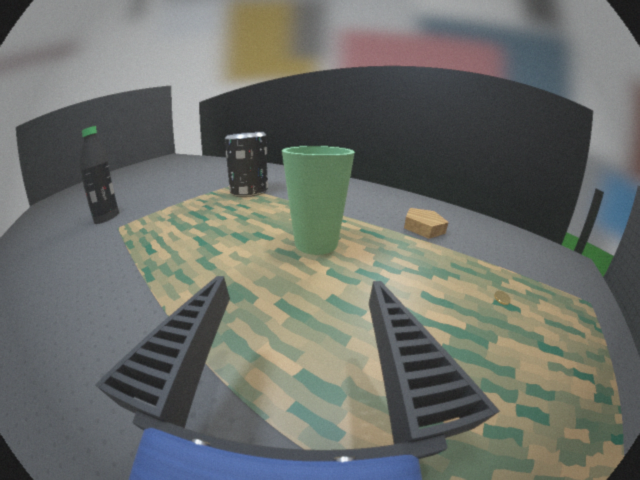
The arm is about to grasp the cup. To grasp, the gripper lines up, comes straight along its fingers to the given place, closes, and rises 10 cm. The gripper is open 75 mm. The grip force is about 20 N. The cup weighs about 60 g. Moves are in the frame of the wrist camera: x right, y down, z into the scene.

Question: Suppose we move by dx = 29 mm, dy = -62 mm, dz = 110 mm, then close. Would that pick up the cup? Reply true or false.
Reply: false

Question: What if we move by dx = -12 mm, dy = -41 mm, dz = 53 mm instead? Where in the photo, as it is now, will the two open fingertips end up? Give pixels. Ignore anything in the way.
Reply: (239, 219) and (339, 220)

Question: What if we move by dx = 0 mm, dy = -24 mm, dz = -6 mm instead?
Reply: (221, 242) and (374, 246)

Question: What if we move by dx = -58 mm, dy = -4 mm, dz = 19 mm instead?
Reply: (163, 271) and (265, 279)

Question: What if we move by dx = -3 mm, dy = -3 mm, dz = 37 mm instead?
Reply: (242, 273) and (354, 276)

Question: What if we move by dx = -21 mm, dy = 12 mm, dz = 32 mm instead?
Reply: (218, 294) and (327, 300)

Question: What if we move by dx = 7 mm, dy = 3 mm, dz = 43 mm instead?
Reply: (260, 280) and (367, 282)

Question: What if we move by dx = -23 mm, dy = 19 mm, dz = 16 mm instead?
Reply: (205, 309) and (324, 317)

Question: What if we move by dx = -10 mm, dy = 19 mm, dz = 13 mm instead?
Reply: (221, 313) and (346, 320)
